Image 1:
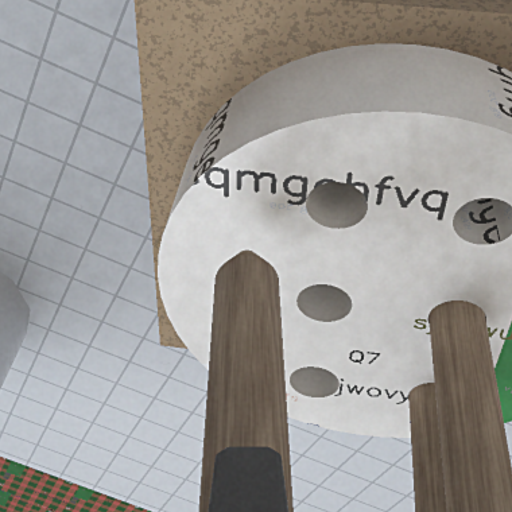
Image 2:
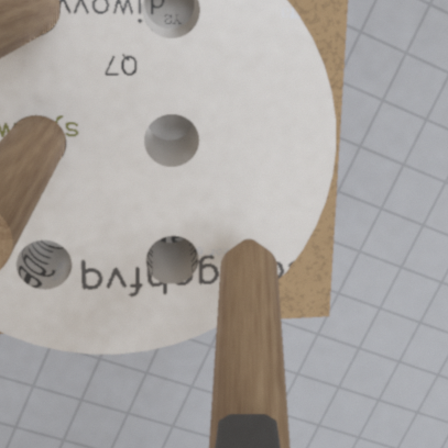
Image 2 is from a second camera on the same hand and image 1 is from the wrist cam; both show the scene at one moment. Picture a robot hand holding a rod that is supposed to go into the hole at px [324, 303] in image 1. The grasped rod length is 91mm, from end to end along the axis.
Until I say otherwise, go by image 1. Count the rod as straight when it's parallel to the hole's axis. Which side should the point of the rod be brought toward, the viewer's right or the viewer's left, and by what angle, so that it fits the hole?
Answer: The viewer's right, 7°
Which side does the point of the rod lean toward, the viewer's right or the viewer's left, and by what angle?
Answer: The viewer's left, 7°
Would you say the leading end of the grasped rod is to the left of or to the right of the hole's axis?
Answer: left
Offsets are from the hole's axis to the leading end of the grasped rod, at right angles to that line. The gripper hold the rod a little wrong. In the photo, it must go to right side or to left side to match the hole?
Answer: Right side
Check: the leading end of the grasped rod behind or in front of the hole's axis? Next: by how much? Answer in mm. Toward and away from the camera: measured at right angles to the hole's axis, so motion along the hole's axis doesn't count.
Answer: in front, 26 mm
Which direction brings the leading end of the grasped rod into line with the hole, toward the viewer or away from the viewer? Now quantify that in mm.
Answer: away, 26 mm
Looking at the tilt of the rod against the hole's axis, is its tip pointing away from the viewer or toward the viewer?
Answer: away
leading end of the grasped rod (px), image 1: [246, 259]
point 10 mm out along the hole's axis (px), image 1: [322, 333]
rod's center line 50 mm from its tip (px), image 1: [246, 430]
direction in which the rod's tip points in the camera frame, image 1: [0.00, -0.41, 0.91]
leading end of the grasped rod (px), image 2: [248, 247]
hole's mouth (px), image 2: [171, 140]
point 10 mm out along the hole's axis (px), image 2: [172, 151]
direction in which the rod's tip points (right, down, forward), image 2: [0.00, -0.41, 0.91]
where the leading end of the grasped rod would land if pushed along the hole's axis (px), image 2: [243, 228]
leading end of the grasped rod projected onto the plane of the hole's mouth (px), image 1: [253, 223]
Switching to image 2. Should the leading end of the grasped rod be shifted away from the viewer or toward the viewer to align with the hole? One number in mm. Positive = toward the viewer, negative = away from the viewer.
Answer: +30
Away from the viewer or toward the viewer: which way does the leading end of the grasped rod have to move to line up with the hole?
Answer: toward
